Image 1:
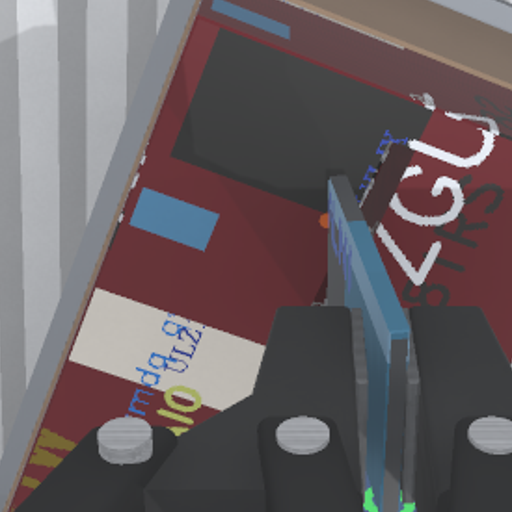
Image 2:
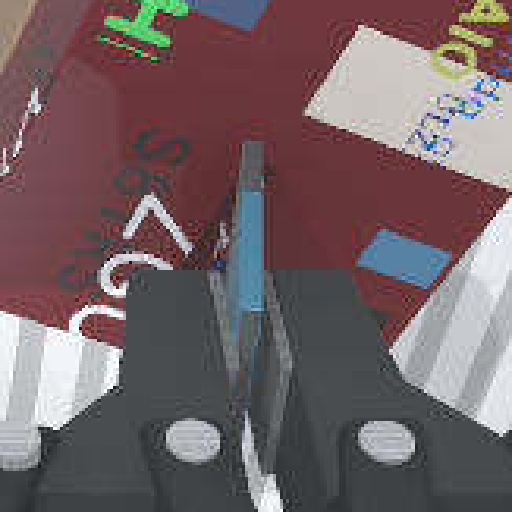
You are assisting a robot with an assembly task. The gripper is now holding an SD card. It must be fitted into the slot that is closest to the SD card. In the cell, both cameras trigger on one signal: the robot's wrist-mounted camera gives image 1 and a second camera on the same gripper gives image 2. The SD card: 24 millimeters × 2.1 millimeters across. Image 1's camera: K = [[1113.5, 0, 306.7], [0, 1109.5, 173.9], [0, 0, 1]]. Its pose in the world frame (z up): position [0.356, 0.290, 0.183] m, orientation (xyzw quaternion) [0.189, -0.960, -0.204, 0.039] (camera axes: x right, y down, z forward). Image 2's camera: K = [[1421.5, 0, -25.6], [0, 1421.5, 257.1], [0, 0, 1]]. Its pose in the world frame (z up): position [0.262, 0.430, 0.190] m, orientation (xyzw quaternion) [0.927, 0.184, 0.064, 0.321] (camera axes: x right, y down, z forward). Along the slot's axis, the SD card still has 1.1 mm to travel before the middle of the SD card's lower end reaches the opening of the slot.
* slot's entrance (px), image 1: (360,232)
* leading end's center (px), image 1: (335,259)
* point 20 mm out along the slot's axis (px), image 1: (368,315)
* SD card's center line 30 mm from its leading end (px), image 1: (390,415)
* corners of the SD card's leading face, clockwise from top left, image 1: (328,175), (346,174), (341,335), (326,337)
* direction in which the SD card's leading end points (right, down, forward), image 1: [-0.16, -0.47, 0.87]
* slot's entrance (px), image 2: (208,247)
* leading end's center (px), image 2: (240,231)
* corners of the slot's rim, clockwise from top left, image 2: (249,159), (276,169), (172,327), (146,319)
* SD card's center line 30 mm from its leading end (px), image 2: (236,396)
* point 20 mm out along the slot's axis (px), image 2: (233,363)
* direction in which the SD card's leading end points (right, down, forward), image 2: [0.16, -0.55, 0.82]
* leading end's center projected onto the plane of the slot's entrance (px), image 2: (239,225)
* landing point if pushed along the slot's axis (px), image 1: (335,254)
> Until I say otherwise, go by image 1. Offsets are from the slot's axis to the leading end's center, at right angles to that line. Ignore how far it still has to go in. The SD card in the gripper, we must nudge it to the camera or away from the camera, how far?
To the camera, 3.0 mm.
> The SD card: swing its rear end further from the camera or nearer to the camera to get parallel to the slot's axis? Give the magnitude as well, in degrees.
nearer, 5°
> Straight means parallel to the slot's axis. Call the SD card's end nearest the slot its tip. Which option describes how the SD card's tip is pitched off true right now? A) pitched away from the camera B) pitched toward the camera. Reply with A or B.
B
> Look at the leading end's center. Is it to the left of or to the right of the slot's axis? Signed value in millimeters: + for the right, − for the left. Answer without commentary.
-3.4
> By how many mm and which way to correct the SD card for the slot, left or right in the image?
3.4 mm right
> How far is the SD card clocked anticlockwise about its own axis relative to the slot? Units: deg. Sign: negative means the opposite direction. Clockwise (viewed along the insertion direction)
22
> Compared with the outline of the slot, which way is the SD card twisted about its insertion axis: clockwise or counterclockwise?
It's twisted counterclockwise.
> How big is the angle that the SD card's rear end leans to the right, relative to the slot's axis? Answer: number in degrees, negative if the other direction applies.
9
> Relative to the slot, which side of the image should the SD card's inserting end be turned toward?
Right
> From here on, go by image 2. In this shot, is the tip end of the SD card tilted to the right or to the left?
It's tilted to the right.
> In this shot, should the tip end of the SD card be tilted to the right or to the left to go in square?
It should be tilted to the left.
